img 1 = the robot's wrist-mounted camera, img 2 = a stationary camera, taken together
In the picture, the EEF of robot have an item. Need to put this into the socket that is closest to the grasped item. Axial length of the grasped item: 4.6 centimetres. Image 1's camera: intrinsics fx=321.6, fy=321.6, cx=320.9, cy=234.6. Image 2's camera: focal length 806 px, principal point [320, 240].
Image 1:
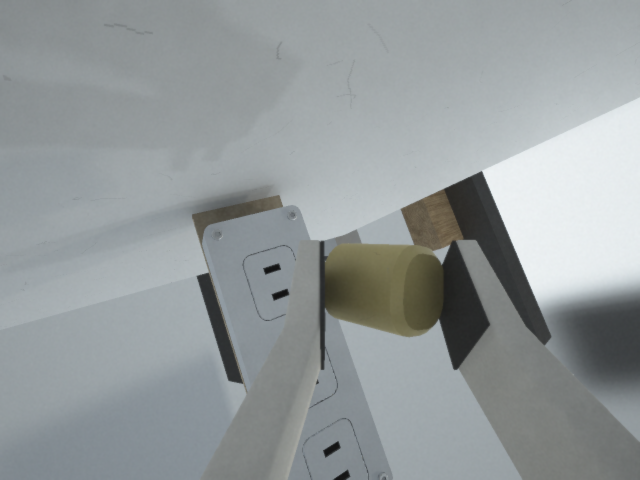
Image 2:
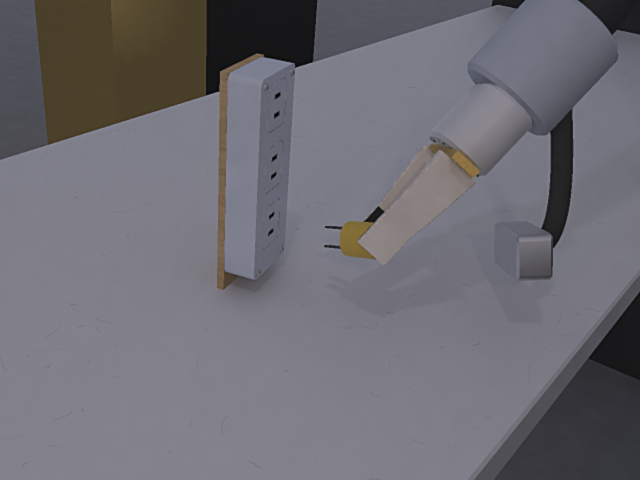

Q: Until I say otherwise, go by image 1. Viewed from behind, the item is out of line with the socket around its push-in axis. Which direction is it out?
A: Clockwise

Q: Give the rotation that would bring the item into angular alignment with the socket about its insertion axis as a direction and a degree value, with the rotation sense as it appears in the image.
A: anticlockwise 20 deg

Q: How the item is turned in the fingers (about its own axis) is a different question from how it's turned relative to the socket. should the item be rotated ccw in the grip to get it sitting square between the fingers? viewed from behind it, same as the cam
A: yes

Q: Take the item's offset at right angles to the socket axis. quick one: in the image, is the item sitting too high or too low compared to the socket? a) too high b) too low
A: b

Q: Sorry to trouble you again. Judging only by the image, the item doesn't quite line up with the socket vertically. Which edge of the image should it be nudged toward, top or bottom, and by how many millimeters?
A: Top, 2 mm

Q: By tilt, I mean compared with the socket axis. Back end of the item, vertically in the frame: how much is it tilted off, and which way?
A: 11°, down

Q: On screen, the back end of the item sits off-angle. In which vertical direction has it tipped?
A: Down

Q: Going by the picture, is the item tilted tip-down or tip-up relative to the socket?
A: tip-up

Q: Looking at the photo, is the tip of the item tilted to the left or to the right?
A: To the left.

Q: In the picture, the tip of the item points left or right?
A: left
